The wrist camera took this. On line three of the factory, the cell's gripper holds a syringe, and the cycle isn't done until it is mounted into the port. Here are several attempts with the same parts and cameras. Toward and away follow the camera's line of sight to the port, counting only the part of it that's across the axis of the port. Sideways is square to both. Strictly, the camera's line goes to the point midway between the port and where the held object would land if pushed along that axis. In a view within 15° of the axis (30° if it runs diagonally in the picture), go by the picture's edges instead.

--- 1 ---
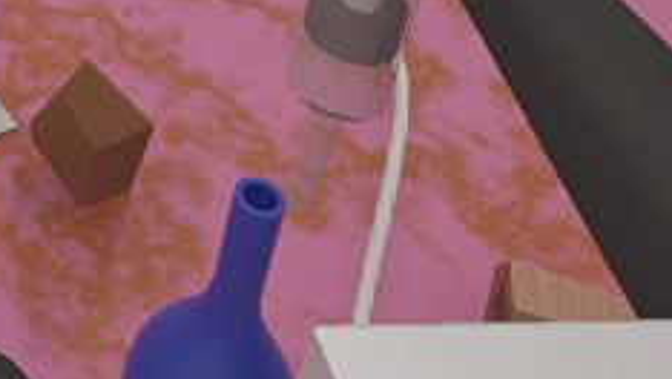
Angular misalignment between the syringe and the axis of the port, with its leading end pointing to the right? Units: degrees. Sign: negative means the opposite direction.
0

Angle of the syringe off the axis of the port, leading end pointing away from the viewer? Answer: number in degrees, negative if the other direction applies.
0

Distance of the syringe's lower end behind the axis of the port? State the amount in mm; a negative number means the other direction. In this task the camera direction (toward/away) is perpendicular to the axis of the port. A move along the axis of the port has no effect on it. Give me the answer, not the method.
-9.0

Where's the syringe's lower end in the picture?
(301, 207)

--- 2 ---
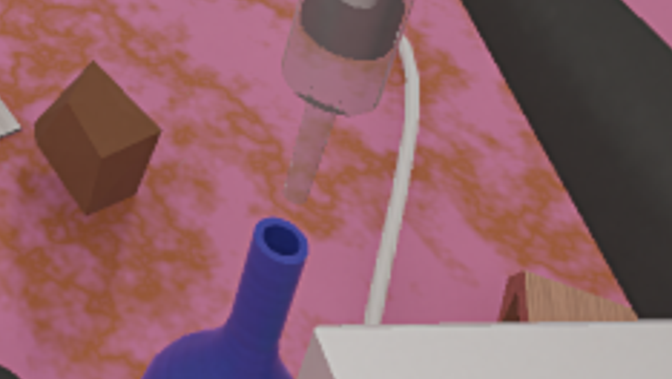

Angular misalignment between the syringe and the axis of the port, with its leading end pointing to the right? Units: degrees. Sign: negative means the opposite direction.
0

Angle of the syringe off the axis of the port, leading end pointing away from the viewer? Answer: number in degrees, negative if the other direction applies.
0

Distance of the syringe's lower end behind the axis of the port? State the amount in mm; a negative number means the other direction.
0.0

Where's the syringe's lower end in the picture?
(295, 195)

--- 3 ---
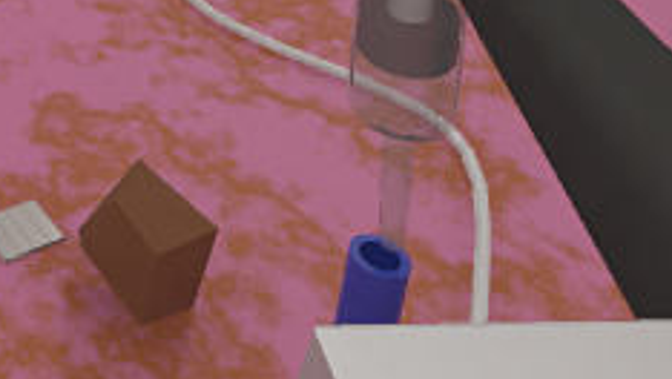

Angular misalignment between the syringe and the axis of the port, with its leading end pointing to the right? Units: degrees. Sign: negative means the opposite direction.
5

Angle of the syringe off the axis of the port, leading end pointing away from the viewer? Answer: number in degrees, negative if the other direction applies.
6

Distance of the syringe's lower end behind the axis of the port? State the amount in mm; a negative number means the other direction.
1.4

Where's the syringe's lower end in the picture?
(391, 242)

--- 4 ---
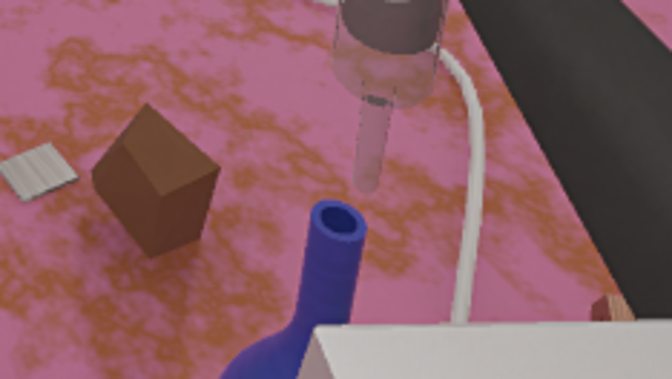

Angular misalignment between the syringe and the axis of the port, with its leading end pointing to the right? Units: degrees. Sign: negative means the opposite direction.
1

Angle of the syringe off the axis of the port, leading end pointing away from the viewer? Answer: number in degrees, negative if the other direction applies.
8

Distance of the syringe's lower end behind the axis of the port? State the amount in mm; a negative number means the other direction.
-0.8

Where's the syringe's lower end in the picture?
(365, 184)

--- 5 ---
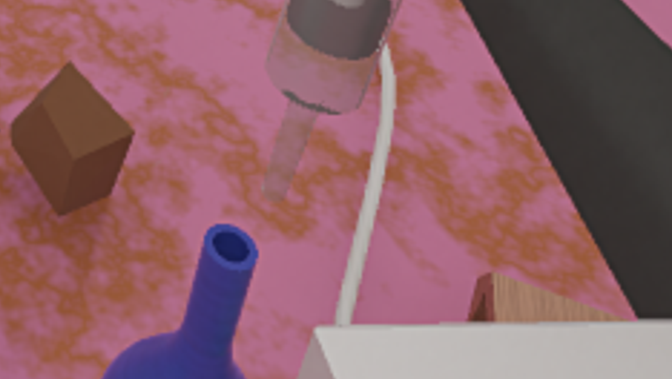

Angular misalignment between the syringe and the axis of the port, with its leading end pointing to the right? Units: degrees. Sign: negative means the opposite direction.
-2

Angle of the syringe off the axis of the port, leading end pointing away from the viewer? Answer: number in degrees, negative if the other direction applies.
-1

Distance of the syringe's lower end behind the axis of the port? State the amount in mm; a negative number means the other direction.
2.2

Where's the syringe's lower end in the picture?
(272, 193)

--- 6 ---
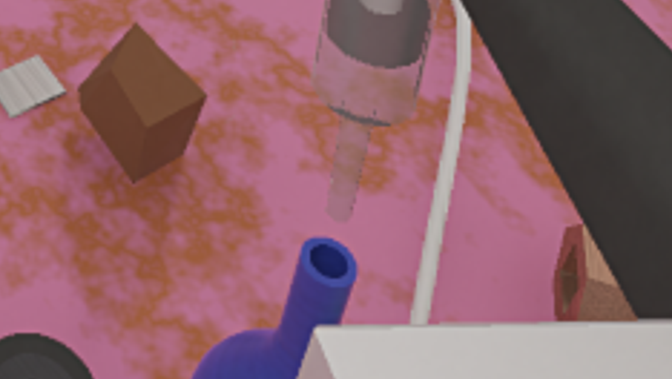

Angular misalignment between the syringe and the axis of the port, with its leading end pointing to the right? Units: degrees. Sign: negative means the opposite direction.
4

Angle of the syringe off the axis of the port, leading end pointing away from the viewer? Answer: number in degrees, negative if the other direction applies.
-6

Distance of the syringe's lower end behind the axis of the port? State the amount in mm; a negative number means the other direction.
1.0

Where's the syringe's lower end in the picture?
(338, 213)

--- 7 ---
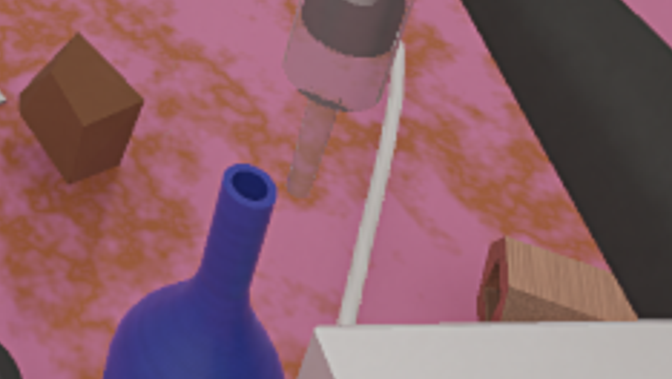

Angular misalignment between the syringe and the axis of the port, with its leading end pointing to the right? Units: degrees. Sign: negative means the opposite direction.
0

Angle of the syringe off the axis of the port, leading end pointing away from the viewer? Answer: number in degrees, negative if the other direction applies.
1

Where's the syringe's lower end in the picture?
(297, 188)

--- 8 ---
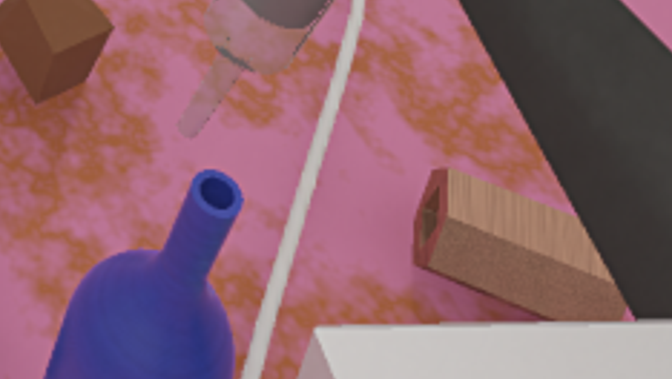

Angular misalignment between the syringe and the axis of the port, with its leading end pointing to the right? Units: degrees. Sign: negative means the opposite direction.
-7

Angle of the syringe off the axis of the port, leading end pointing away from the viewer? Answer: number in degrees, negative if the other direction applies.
-5

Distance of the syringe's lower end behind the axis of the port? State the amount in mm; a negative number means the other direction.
2.8

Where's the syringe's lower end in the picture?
(187, 129)
